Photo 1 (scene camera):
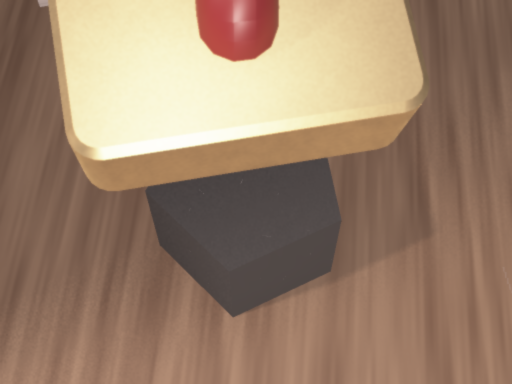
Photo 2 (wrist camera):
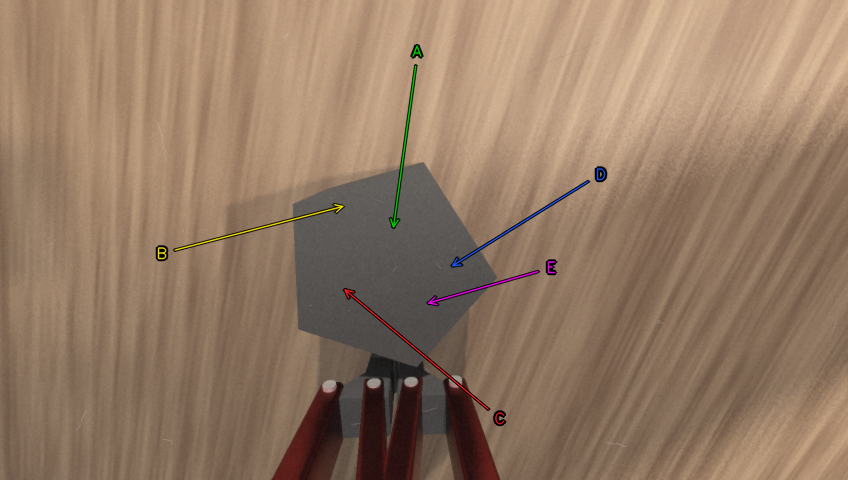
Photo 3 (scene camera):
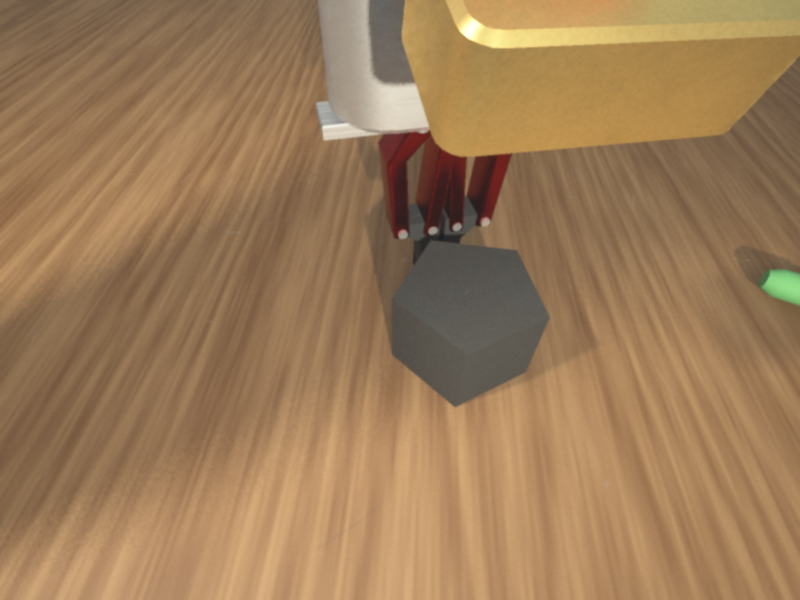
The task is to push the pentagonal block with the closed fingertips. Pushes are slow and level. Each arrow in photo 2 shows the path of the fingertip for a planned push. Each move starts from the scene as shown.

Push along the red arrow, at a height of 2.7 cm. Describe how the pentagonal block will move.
It slides, and turns clockwise by about 45° (seen from above).

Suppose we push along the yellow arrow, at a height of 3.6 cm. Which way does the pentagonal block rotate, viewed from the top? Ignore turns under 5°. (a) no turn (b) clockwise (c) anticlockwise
b
